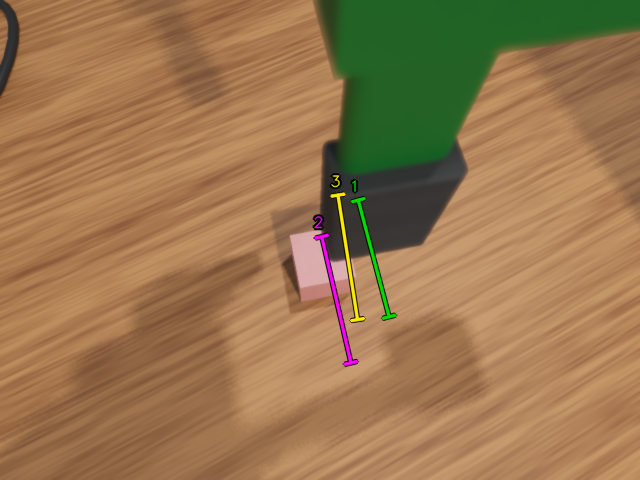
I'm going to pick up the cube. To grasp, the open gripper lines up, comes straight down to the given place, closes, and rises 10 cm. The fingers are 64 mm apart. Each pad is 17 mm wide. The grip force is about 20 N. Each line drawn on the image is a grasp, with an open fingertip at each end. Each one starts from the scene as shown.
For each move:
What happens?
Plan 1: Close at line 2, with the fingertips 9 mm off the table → It's held firmly, and lifts cleanly.
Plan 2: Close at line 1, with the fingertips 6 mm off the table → The fingers miss it, and close on air.
